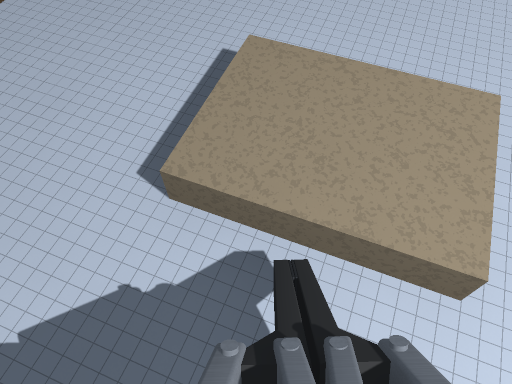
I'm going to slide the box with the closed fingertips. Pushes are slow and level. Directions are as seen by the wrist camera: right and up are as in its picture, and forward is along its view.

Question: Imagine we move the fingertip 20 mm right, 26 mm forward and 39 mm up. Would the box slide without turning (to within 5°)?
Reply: Yes.

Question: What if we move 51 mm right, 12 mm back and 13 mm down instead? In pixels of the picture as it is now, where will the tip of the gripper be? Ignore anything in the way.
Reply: (434, 318)

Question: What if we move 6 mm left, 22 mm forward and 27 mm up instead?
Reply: (272, 205)
